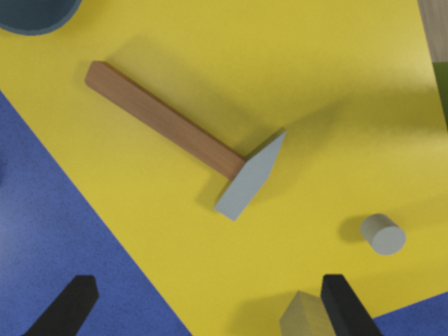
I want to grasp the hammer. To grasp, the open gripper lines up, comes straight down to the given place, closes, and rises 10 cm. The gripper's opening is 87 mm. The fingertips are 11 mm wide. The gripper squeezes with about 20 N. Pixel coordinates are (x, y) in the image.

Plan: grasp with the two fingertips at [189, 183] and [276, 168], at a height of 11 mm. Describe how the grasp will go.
It's held firmly, and lifts cleanly.
